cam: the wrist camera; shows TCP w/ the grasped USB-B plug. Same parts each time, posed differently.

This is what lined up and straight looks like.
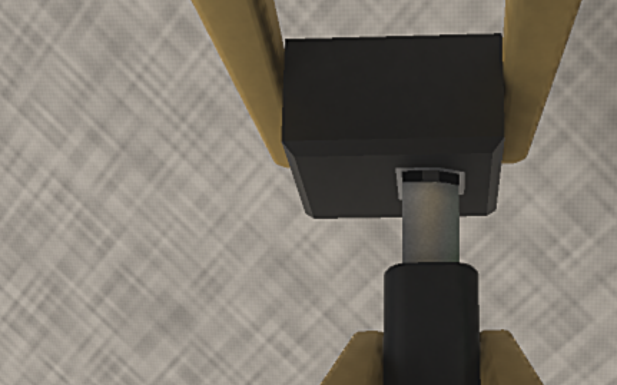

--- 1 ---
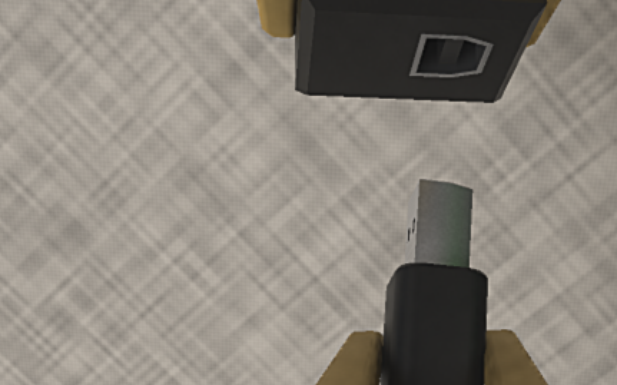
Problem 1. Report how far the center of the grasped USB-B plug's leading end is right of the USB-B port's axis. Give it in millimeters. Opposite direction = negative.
-2.0
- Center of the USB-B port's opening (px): [451, 57]
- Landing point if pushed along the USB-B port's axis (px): [437, 108]
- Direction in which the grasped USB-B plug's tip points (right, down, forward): [0.06, -0.97, 0.23]
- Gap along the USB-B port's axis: 12.2 mm

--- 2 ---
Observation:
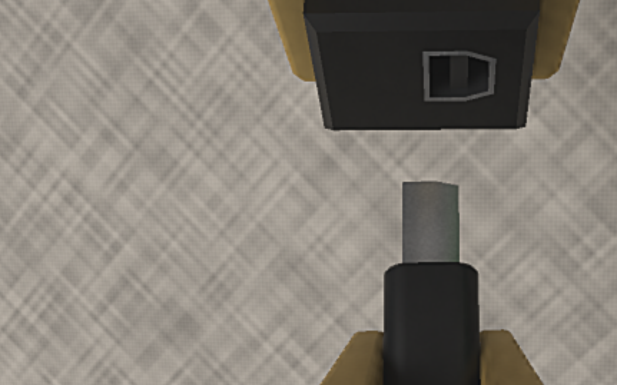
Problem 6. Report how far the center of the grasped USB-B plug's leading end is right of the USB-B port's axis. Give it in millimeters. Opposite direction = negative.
-3.5
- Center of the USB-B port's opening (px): [459, 76]
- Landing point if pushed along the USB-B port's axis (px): [431, 132]
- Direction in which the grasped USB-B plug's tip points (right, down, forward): [0.01, -0.96, 0.27]
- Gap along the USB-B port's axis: 9.8 mm

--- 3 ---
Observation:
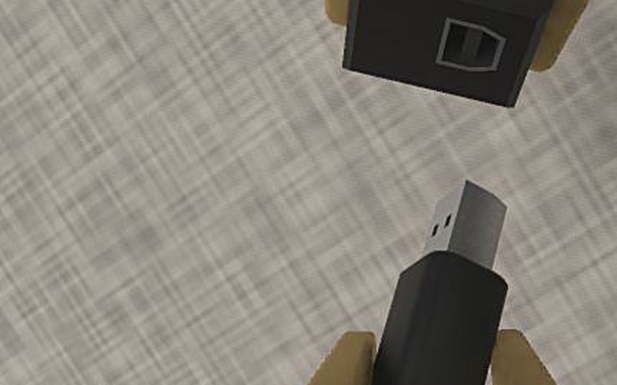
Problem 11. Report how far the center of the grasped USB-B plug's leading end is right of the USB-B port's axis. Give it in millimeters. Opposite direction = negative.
4.6
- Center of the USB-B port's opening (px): [470, 47]
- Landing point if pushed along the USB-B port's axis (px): [501, 55]
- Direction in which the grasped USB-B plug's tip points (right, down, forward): [0.25, -0.89, 0.37]
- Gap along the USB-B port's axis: 25.6 mm

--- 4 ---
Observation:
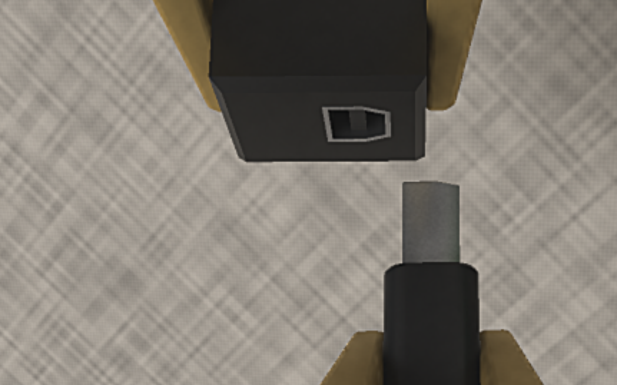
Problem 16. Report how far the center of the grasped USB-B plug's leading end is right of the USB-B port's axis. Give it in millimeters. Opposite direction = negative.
9.9
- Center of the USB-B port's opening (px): [357, 124]
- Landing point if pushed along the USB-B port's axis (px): [430, 122]
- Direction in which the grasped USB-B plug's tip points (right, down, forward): [0.01, -0.96, 0.27]
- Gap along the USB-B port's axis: 10.5 mm

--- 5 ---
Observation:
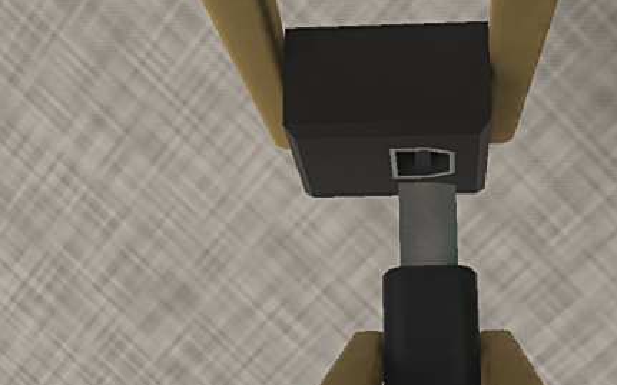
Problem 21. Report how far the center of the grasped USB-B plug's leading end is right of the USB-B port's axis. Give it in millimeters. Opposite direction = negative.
0.6
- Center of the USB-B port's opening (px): [422, 163]
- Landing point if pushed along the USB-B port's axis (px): [427, 136]
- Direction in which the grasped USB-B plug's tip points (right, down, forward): [-0.01, -0.97, 0.23]
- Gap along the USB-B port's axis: 8.1 mm

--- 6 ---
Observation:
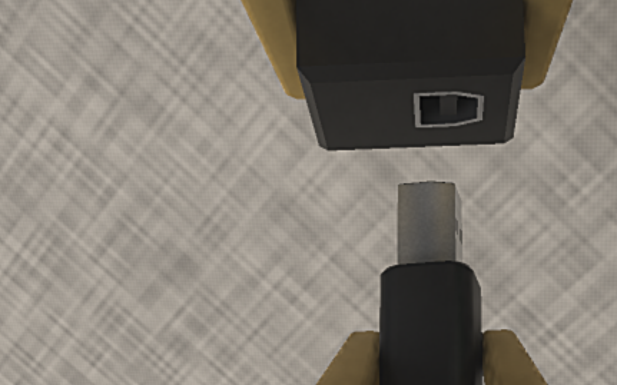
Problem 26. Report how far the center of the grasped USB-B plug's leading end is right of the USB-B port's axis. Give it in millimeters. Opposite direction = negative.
-2.7
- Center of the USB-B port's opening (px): [448, 109]
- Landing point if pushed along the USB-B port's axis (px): [429, 126]
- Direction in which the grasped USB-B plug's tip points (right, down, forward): [0.01, -0.96, 0.27]
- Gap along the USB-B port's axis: 9.7 mm

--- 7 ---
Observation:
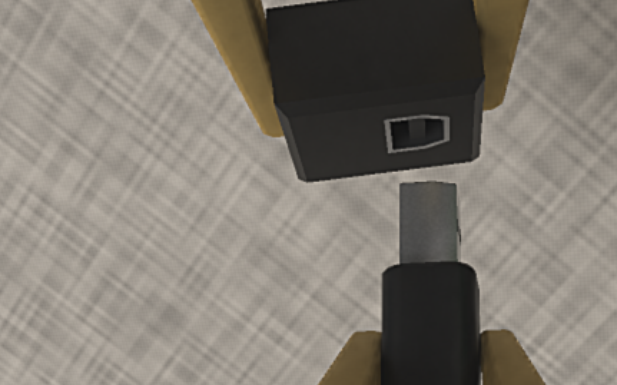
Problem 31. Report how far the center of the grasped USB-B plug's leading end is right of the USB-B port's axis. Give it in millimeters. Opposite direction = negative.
0.7
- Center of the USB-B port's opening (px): [417, 132]
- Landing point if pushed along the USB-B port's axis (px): [420, 118]
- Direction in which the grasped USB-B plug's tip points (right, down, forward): [0.01, -0.96, 0.27]
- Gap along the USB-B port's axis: 11.2 mm
